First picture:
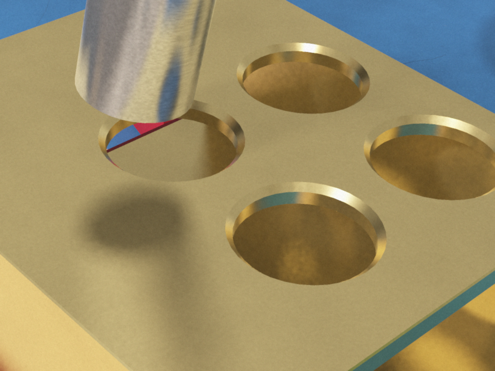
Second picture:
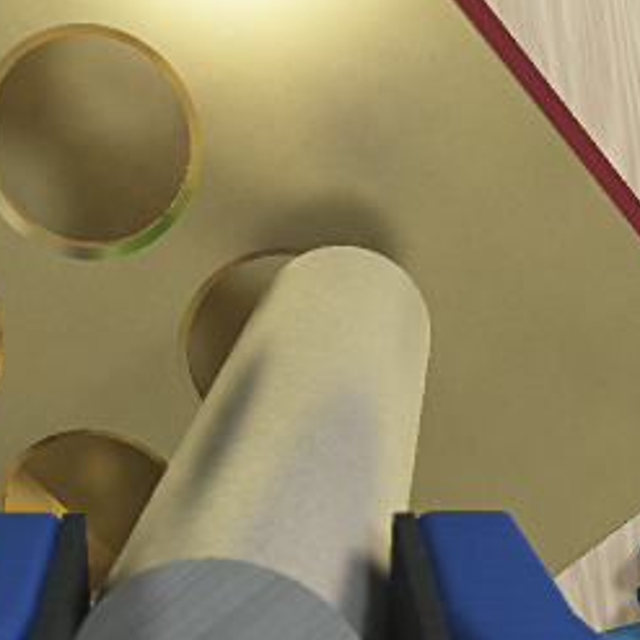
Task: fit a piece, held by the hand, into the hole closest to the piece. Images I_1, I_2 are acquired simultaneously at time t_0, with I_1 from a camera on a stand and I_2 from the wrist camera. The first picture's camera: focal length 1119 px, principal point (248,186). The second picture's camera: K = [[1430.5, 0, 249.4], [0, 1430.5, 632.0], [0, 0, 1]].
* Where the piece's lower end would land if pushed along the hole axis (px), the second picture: (333,301)
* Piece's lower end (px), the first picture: (134,87)

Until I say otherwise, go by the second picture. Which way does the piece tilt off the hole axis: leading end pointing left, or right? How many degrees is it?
Right, 8.9°

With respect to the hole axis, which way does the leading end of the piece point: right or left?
Right
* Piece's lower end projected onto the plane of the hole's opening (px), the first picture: (134,157)
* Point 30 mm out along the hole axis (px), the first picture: (174,34)
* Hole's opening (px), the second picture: (282,354)

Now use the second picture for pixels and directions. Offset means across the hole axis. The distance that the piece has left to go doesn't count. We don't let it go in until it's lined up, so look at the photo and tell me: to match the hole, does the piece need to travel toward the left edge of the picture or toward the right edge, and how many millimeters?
Toward the left edge, 10 mm

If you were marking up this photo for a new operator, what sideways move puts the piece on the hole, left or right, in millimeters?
Left, 10 mm
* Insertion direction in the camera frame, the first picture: [-0.06, 0.79, 0.60]

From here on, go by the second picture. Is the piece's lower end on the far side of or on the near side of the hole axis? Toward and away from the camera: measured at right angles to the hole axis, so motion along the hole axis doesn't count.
Near side

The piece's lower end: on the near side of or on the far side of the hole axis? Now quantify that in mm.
Near side, 8 mm
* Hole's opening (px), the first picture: (172,137)
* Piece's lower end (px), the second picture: (341,335)
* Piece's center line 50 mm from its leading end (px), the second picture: (305,444)

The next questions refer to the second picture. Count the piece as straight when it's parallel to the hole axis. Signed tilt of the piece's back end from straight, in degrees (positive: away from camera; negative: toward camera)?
-1.6°

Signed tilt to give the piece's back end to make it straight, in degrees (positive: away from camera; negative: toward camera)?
+1.6°
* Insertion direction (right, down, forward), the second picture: [-0.01, -0.47, 0.88]
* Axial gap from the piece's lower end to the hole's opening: 20 mm
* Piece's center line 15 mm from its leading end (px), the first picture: (145,33)

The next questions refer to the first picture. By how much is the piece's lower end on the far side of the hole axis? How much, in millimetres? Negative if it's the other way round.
-9
